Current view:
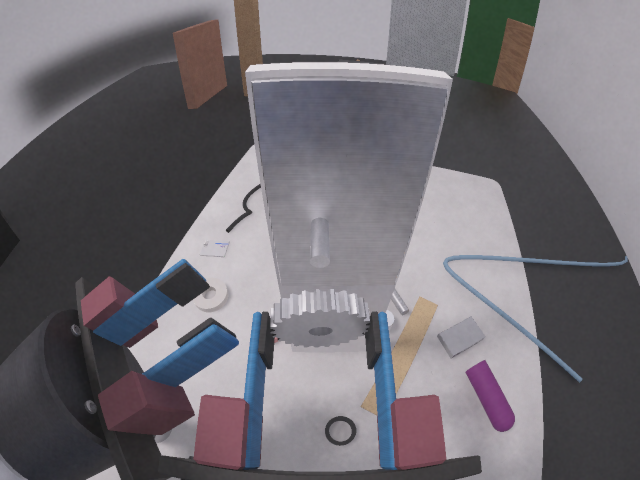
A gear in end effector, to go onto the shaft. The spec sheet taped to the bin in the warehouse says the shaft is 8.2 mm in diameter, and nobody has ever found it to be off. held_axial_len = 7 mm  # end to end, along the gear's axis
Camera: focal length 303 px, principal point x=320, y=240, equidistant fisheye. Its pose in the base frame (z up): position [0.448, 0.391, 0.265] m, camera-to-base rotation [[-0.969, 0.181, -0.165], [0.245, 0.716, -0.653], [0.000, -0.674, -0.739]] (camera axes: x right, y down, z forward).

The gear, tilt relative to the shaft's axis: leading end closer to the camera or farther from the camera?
closer

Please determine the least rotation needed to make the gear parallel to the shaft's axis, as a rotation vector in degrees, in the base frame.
[3, -1, -3]

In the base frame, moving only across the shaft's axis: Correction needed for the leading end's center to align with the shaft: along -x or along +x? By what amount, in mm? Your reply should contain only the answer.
-x, 0.1 mm

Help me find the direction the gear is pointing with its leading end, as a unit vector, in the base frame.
[-0.19, -0.98, 0.06]

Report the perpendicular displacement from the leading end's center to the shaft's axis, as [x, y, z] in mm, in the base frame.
[-0.1, 0.0, 0.0]

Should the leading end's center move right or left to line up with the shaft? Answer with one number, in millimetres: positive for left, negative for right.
-0.1

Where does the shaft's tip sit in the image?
x=319, y=261

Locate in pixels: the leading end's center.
x=319, y=313

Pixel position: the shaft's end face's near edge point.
x=319, y=255

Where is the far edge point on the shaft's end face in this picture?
x=319, y=267

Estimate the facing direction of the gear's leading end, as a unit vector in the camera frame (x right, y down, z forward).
[-0.06, -0.78, 0.63]

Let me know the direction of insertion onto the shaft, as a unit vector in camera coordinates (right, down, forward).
[0.00, -0.74, 0.67]

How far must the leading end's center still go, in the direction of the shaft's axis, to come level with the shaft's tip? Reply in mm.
23.8 mm

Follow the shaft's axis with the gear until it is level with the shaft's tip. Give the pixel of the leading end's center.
x=319, y=261

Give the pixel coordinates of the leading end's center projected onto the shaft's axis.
x=319, y=313
